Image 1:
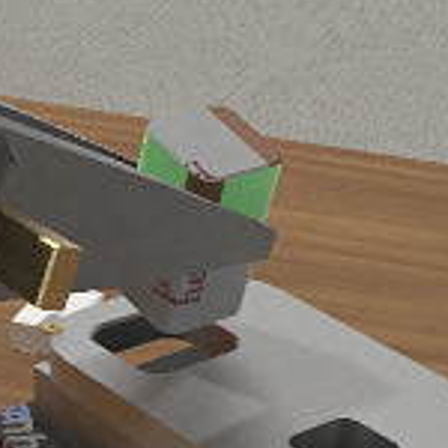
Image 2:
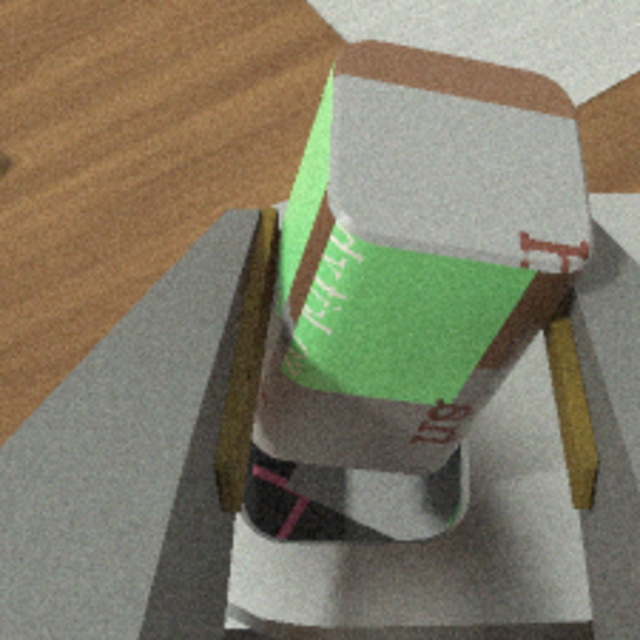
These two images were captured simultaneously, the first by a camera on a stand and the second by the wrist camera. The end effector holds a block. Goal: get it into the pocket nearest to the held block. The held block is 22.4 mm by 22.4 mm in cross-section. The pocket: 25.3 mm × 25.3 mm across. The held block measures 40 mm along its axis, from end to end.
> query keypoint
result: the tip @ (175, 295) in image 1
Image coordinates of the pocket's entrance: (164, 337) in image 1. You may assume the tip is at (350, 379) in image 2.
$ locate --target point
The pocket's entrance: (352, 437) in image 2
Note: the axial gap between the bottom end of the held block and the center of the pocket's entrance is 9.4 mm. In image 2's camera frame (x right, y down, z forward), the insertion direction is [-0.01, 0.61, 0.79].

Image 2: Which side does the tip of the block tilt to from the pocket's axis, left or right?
left

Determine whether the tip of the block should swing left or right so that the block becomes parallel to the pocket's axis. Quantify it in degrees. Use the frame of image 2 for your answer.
right, 16 degrees

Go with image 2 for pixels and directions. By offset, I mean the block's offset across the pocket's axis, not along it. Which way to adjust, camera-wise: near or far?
Near.

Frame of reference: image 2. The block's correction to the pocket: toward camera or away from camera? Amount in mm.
Toward camera, 2.6 mm.

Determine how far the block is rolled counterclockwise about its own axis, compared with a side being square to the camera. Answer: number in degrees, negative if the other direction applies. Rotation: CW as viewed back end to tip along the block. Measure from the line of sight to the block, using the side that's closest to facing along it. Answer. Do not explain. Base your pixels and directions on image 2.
21

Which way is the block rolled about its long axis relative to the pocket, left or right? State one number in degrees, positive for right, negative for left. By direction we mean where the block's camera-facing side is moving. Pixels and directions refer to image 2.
0
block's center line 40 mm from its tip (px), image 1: (215, 142)
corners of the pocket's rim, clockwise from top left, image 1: (81, 331), (174, 301), (247, 343), (153, 376)
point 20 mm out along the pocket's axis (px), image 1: (166, 252)
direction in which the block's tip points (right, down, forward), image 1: [-0.22, 0.82, 0.53]
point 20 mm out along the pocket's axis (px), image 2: (343, 350)
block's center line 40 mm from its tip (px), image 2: (462, 148)
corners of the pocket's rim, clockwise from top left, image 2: (252, 345), (457, 344), (464, 536), (239, 536)
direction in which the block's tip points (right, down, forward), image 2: [-0.29, 0.59, 0.75]
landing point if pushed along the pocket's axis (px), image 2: (354, 417)
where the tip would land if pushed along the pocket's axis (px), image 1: (174, 334)
